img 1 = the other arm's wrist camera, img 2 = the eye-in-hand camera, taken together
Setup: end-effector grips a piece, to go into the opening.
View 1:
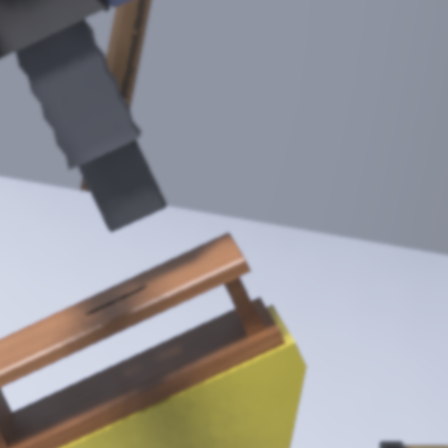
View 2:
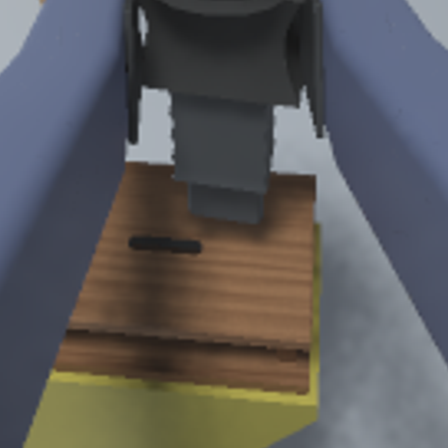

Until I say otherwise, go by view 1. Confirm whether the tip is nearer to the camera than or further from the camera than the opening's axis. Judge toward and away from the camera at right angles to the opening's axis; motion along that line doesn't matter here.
nearer
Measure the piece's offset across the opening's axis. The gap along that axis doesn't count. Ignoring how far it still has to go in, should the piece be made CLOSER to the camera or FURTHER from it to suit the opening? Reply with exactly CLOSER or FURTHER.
FURTHER
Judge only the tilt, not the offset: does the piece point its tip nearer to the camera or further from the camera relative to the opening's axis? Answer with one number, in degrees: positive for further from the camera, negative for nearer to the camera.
0
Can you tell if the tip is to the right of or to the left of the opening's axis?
right
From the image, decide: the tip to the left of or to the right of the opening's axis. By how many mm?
9.3 mm right
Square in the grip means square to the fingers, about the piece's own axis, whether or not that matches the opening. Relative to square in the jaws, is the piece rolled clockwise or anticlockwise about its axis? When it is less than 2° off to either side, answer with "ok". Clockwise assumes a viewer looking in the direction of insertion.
clockwise
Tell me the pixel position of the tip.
[138, 219]
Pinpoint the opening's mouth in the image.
[116, 300]
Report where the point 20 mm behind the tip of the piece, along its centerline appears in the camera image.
[87, 113]
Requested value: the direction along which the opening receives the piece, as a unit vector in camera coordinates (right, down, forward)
[0.43, 0.90, 0.02]
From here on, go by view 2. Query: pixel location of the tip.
[225, 214]
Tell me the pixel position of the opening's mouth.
[165, 244]
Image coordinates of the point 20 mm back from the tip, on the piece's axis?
[223, 128]
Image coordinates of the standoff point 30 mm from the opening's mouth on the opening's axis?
[157, 121]
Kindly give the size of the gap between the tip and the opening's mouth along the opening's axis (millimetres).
11.0
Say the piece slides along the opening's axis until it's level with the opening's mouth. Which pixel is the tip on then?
[226, 256]
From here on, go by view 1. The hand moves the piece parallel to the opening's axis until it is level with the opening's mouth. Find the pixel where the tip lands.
[166, 278]
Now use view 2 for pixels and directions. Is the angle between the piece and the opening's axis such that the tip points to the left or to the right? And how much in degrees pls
0°
